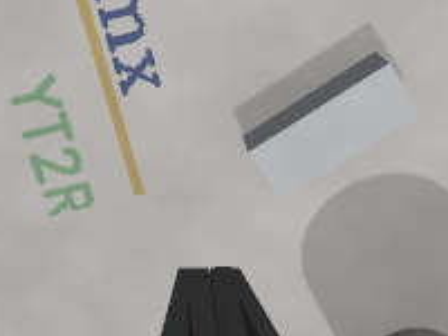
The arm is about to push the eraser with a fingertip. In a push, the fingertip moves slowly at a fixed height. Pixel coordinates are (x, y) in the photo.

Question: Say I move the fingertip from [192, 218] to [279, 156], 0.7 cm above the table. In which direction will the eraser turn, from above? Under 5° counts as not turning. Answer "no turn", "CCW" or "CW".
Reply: no turn
